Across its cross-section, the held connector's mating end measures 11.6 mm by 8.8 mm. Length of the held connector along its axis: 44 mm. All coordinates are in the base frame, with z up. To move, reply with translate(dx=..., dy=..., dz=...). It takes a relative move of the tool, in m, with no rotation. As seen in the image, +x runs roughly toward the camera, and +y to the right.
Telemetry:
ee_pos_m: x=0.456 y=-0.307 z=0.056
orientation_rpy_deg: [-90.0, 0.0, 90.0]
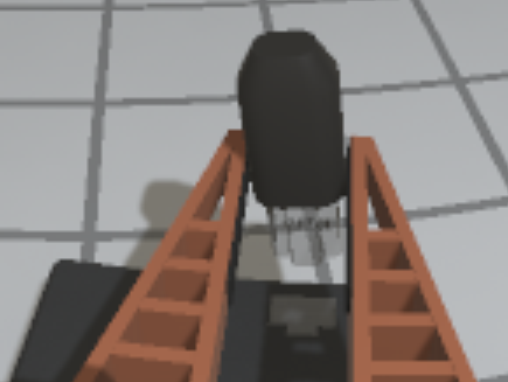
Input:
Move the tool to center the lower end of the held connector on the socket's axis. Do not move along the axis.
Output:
translate(dx=0.004, dy=0.000, dz=0.000)

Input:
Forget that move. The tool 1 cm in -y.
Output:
translate(dx=0.000, dy=-0.010, dz=0.000)

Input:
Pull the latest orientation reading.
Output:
[-90.0, 0.0, 90.0]
